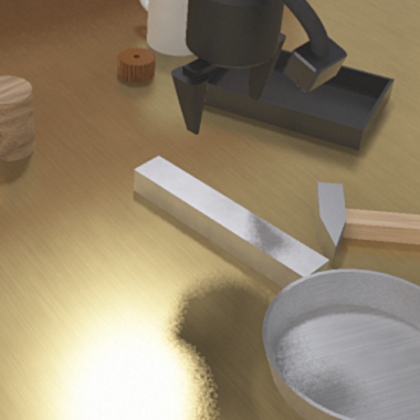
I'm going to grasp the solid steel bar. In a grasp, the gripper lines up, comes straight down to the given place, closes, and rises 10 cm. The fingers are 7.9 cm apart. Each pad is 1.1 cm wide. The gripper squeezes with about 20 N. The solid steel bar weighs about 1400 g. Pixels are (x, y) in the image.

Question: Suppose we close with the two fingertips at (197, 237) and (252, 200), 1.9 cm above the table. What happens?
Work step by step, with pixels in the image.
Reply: Way in: clear.
The fingers overlap it by 0.7 cm from their tips.
Width at the pads: 3.3 cm
Once gripped, the pads press on it head-on.
Weight: about 1400 g
Center of mass: (225, 222), 0.1 cm horizontally from the middle of where it's gripped
The pads can hold that.
Answer: It's held firmly, and lifts cleanly.
